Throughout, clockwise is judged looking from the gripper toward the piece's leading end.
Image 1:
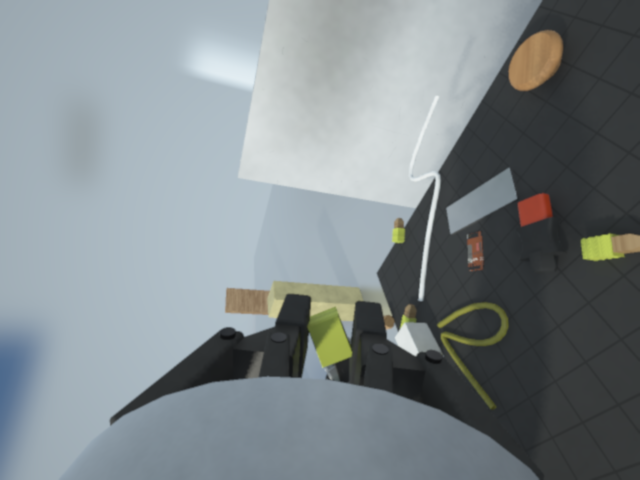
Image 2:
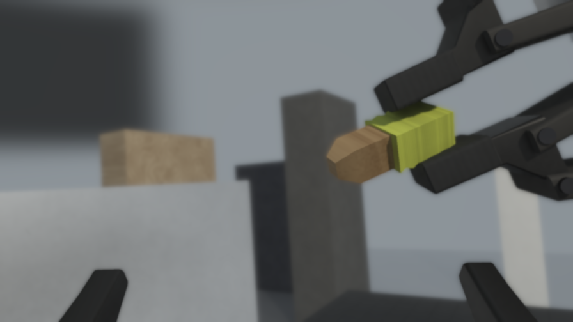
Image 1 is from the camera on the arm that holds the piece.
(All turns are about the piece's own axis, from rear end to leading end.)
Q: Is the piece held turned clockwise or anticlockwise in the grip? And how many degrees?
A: Anticlockwise, 27°

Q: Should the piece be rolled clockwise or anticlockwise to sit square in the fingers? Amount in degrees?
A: Clockwise, 27°
